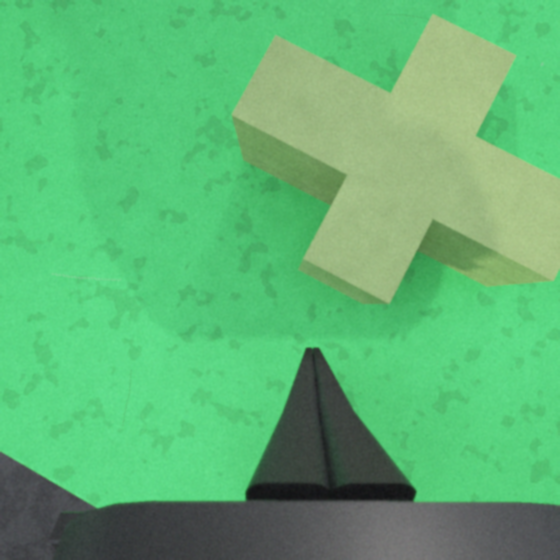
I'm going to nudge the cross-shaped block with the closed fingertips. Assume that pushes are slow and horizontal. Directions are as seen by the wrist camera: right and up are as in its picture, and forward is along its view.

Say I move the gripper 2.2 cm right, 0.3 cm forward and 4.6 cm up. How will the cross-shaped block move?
It slides along with almost no turn.
